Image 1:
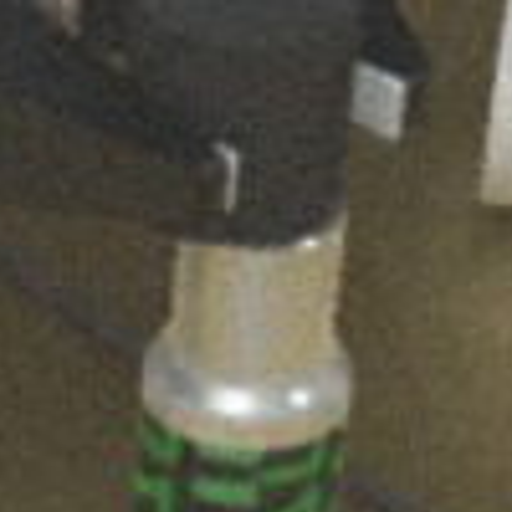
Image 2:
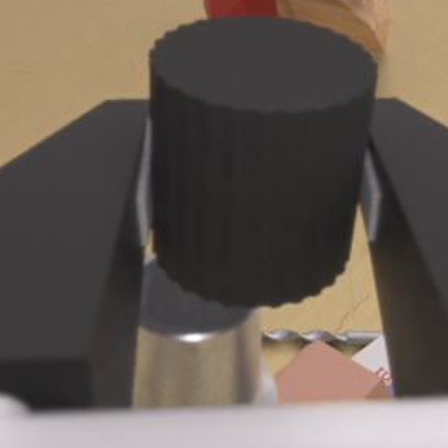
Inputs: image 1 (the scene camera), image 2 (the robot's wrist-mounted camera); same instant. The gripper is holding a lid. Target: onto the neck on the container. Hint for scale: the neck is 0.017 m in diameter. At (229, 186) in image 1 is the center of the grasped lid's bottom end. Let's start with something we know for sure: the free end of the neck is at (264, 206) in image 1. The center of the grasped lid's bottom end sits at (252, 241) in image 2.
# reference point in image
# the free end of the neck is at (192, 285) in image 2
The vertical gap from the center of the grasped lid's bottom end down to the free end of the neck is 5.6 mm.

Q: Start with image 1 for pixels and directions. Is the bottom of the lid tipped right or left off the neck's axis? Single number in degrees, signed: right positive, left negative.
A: 0

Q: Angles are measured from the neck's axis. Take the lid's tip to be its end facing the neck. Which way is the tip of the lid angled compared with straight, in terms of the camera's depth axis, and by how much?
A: Away from the camera, 2°

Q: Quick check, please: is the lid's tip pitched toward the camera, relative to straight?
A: No

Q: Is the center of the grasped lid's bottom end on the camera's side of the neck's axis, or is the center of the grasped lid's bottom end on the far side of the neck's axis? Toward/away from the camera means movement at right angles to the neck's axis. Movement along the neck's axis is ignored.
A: camera's side

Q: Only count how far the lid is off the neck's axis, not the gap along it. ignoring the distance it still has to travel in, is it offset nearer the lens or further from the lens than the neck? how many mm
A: nearer the lens, 6.0 mm

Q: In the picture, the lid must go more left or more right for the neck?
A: More right

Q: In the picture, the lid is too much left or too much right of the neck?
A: Too much left
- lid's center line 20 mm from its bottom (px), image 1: (245, 18)
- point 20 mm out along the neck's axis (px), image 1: (281, 36)
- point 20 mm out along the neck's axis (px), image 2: (189, 143)
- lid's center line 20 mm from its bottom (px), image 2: (262, 88)
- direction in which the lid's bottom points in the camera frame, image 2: [-0.09, 0.84, 0.53]
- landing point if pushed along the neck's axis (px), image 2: (250, 277)
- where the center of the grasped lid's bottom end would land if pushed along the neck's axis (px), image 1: (224, 233)

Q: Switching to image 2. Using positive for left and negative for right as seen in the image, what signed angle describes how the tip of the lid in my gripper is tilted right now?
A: 2°

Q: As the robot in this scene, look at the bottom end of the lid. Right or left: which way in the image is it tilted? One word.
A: left
